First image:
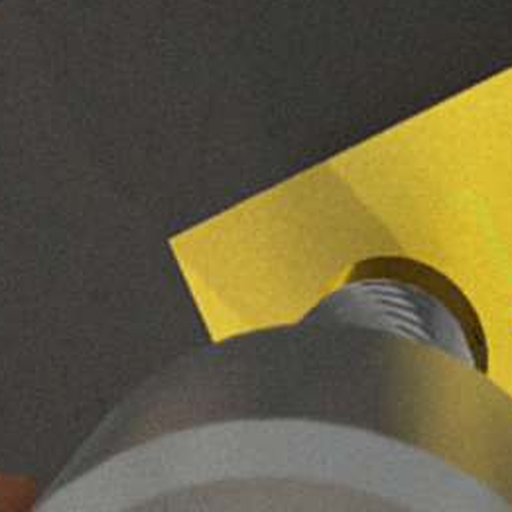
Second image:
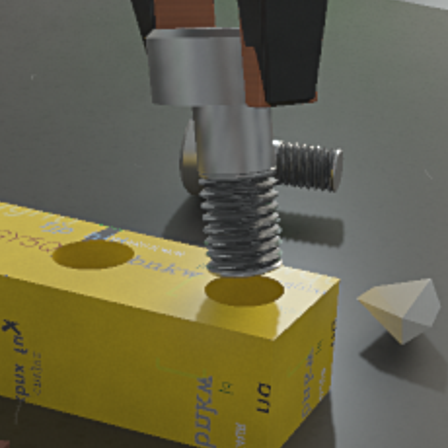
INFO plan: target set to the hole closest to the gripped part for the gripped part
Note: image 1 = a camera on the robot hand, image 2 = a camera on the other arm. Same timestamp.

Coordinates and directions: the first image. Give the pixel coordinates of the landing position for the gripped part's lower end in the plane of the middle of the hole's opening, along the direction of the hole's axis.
[395, 351]

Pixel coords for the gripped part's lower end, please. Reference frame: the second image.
[245, 268]

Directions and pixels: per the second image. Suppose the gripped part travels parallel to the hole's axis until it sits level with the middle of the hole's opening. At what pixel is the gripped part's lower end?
[244, 289]

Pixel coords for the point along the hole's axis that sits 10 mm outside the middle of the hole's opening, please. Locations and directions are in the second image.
[246, 255]

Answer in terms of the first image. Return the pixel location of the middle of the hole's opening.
[394, 351]

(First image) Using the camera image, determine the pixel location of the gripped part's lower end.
[379, 371]

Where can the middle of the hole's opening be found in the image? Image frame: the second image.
[245, 289]

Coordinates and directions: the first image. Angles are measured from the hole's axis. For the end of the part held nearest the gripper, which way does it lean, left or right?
right

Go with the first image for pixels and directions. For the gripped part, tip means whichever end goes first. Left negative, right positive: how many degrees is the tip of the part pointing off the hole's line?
-12°

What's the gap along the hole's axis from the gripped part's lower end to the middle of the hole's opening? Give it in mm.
6.2 mm

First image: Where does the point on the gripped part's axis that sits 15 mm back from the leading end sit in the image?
[365, 430]

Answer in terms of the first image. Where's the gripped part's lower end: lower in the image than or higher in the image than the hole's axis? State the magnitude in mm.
0.0 mm

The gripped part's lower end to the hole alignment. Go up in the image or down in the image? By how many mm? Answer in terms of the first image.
0.0 mm

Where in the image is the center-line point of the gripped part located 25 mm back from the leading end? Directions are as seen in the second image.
[238, 176]

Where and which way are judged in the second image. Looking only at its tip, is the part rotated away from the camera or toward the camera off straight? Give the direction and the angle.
Toward the camera, 10°

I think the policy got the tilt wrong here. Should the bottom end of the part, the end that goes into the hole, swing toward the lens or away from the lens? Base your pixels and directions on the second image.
away
